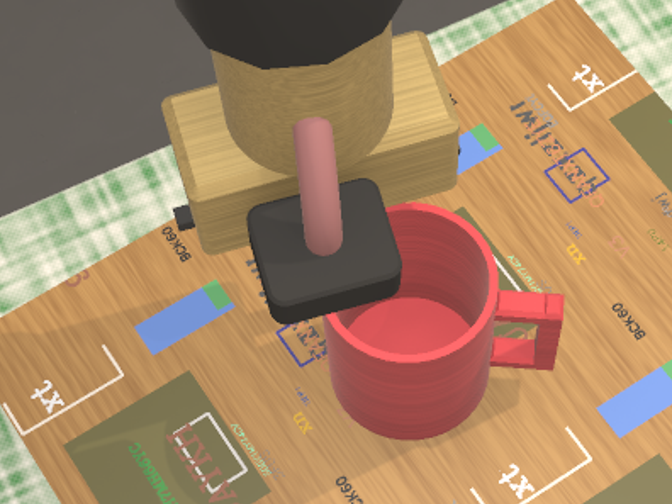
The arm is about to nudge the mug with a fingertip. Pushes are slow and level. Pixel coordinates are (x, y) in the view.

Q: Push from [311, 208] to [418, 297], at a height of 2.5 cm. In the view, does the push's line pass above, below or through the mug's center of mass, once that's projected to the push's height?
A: Above it

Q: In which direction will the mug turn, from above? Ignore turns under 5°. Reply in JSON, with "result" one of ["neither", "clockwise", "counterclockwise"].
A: {"result": "clockwise"}
